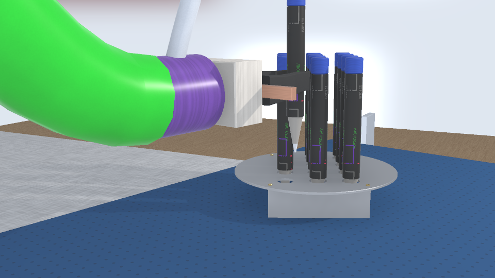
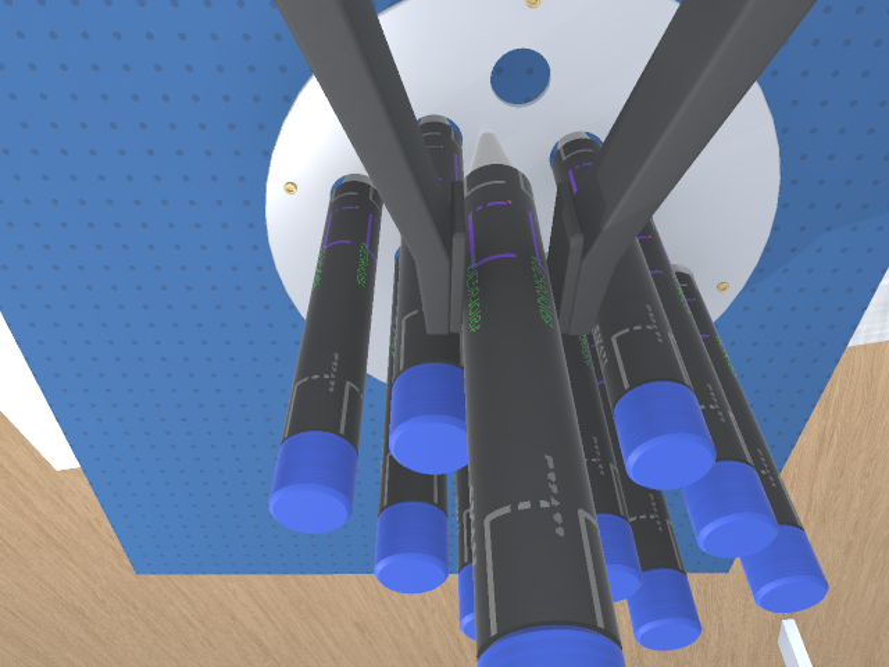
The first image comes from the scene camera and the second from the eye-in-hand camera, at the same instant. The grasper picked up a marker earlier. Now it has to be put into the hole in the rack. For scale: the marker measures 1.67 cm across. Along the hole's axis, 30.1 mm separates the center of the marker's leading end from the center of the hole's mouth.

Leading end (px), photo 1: (295, 152)
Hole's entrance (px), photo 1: (285, 180)
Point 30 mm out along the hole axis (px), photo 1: (285, 150)
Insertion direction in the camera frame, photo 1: [0.01, 0.98, 0.20]
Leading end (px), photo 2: (485, 125)
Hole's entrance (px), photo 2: (520, 78)
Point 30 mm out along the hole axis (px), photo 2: (531, 126)
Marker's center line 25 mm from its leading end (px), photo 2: (491, 175)
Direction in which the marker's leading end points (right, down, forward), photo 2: [-0.01, -0.67, 0.74]
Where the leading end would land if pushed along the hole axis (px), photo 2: (480, 77)
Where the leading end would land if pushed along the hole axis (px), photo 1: (294, 182)
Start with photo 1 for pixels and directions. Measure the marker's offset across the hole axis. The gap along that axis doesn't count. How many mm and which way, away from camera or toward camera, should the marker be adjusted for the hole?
7.1 mm away from the camera.
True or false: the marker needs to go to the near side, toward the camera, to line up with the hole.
False
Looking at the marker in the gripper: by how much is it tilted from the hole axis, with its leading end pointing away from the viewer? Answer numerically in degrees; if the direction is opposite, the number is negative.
0
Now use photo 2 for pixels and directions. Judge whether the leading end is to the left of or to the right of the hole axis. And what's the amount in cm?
Left, 1.12 cm
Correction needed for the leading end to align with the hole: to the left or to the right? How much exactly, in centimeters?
Right, 1.12 cm
